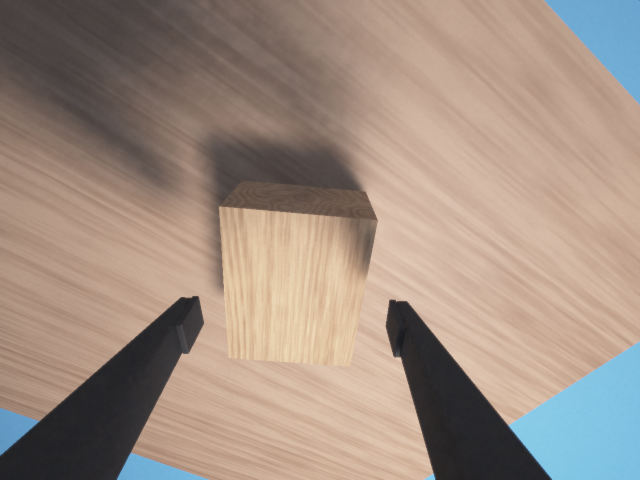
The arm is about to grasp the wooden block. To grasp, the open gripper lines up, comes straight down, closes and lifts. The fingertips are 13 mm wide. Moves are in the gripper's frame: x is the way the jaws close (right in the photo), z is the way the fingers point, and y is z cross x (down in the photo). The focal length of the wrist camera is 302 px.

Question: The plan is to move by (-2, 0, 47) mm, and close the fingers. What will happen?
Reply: It's held firmly, and lifts cleanly.

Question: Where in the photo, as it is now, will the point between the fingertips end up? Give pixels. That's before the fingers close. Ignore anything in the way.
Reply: (297, 251)
